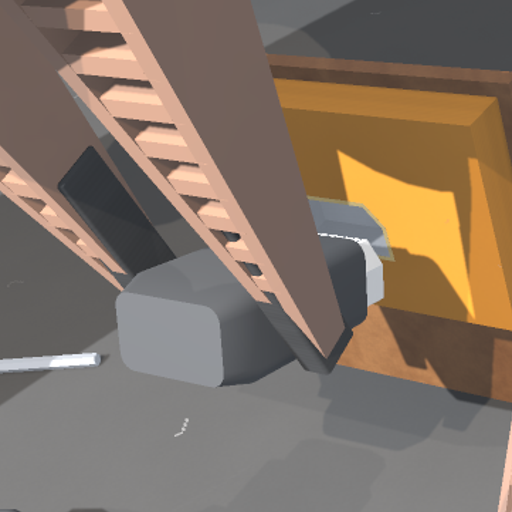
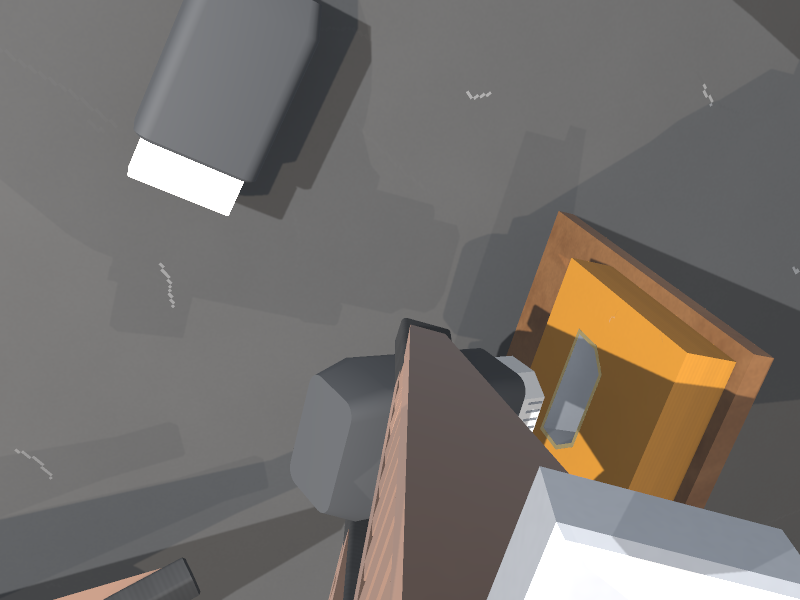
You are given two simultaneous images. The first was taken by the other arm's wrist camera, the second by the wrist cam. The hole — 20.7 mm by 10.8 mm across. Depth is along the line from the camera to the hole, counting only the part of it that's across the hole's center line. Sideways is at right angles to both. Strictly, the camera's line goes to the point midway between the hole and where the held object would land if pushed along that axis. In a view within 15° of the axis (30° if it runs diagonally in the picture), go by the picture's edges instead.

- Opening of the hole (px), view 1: (338, 226)
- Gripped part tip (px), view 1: (336, 262)
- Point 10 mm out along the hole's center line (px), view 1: (307, 257)
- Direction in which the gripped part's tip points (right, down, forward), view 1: [0.45, -0.24, 0.86]
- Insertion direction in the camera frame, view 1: [0.45, -0.57, 0.69]
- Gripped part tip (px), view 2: (515, 415)
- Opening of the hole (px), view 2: (572, 395)
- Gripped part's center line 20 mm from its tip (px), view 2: (434, 427)
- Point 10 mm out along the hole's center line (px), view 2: (526, 387)
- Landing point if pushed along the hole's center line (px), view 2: (561, 422)
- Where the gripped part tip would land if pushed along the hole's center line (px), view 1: (365, 231)

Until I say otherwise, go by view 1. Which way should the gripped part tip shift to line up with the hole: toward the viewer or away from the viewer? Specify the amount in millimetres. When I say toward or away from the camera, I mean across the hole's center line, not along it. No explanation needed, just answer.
Away, 4.4 mm

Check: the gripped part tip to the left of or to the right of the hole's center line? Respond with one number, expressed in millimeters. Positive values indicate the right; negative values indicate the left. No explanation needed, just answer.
4.3

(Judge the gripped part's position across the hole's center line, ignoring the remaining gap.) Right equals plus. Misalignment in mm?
4.3 mm

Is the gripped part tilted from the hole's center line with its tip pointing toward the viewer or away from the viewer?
Away

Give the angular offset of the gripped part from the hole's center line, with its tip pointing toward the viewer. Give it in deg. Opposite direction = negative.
-16

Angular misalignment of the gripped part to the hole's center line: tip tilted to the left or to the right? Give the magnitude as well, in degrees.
Right, 14 degrees

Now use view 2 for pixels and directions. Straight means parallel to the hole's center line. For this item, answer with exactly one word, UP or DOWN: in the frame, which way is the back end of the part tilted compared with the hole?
DOWN

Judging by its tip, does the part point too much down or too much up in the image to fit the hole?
up
